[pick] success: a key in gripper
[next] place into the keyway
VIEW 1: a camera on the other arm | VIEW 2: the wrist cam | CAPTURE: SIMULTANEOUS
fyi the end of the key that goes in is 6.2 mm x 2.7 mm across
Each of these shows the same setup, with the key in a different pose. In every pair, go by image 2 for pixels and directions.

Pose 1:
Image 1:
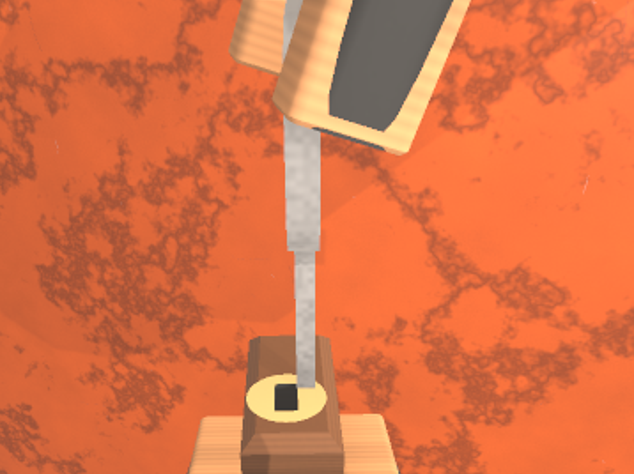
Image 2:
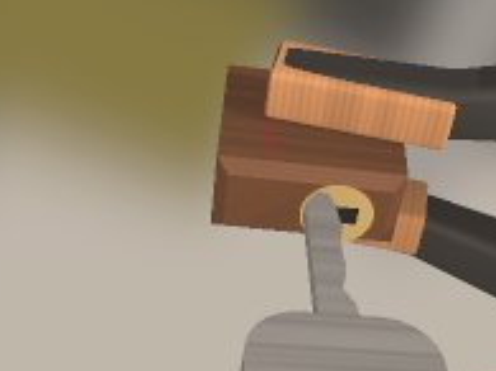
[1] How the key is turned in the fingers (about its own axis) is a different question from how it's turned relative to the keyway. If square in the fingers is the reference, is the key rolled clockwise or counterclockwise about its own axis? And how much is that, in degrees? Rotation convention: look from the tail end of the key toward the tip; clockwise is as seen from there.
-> 13° clockwise

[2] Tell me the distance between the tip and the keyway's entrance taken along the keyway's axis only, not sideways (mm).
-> 0.2

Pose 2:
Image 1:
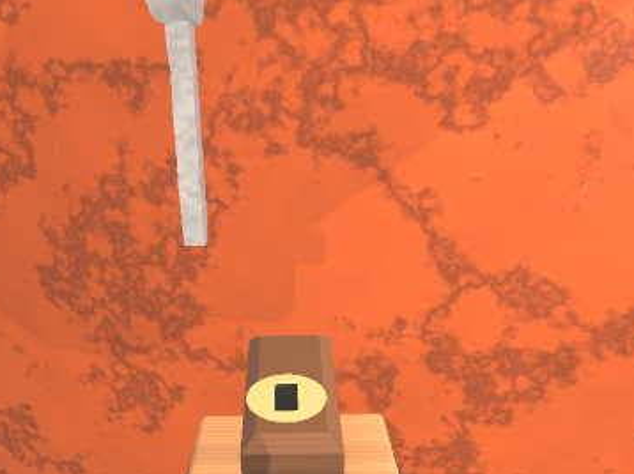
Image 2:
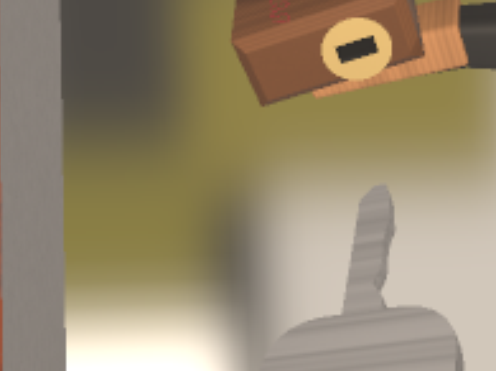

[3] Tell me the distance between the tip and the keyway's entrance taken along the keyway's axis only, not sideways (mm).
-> 25.2

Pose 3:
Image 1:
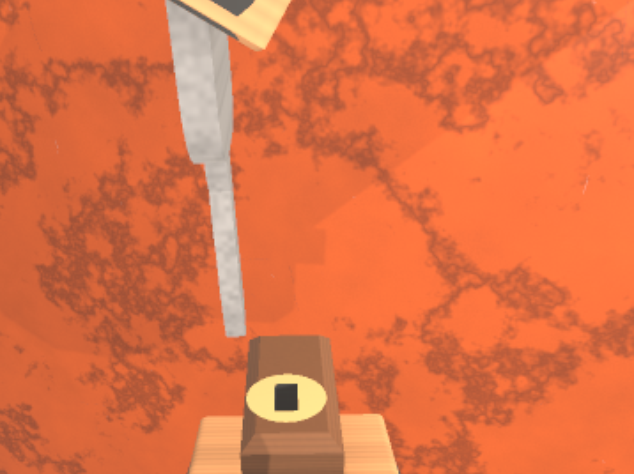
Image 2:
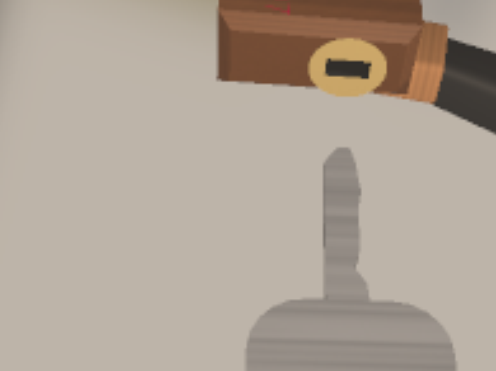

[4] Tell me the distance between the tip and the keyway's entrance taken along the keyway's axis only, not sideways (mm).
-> 11.5

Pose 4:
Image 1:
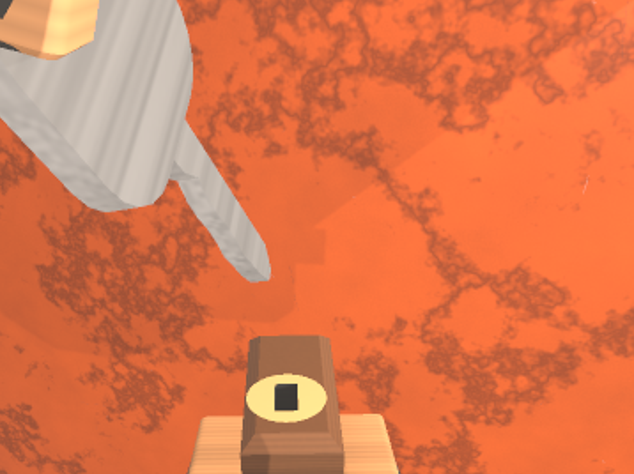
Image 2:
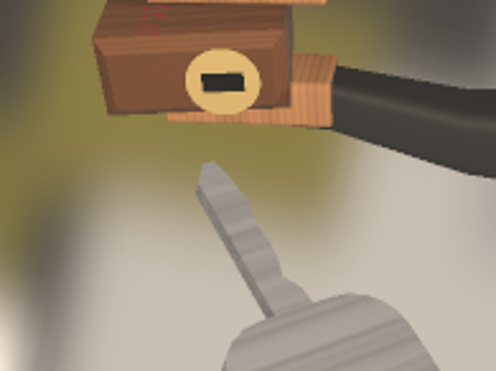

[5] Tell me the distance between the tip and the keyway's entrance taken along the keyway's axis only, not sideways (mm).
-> 20.0
